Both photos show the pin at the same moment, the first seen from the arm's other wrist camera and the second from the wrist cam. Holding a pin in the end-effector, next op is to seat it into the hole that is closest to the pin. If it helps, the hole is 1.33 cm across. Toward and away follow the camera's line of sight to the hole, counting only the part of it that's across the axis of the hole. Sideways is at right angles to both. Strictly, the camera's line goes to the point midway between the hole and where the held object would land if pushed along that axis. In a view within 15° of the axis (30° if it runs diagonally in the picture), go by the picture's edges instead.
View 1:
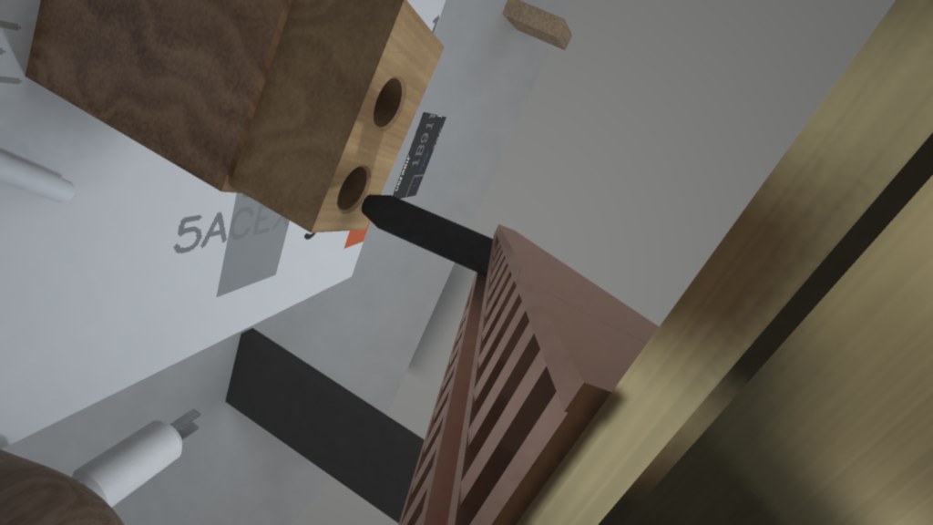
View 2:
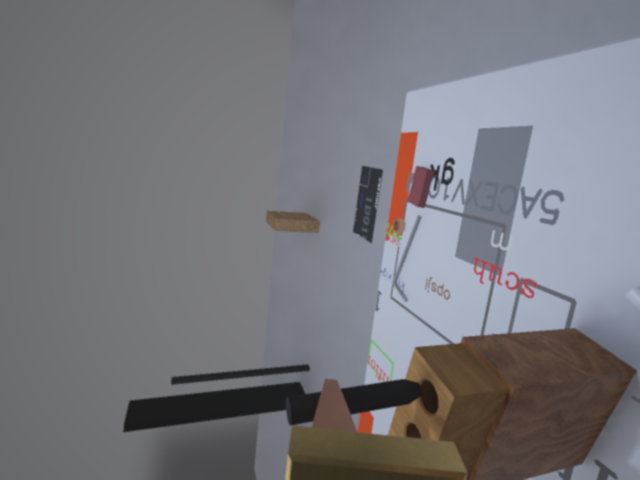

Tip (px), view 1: (366, 203)
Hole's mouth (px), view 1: (354, 190)
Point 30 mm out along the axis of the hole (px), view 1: (445, 240)
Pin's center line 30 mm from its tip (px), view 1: (461, 245)
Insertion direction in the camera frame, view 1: [-0.86, -0.48, 0.18]
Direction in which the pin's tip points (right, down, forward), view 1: [-0.90, -0.40, 0.16]
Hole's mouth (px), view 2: (427, 397)
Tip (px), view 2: (418, 389)
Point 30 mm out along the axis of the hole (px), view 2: (364, 406)
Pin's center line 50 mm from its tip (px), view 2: (304, 408)
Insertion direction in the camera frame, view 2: [0.94, 0.03, 0.35]
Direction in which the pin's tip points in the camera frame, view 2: [0.96, -0.03, 0.29]
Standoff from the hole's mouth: 4 mm
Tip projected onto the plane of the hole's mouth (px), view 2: (425, 388)
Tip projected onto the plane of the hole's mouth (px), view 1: (356, 198)
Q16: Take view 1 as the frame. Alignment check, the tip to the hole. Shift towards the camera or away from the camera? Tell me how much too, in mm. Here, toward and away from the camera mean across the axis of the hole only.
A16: Towards, 3 mm
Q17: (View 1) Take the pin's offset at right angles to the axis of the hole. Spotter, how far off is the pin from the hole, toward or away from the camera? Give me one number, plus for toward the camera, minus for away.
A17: -3 mm
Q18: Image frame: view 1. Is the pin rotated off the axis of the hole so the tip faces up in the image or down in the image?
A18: Down
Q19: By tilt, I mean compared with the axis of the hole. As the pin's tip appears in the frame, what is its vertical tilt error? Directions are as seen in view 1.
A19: Tip tilted down
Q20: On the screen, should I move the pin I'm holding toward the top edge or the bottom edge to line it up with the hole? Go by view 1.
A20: top
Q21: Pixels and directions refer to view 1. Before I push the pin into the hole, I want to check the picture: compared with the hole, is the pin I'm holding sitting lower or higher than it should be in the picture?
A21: lower
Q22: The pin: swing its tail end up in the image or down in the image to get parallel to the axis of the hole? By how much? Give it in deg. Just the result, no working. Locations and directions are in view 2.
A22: Up, 2°
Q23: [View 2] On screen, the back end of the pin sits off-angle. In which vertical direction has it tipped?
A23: Down
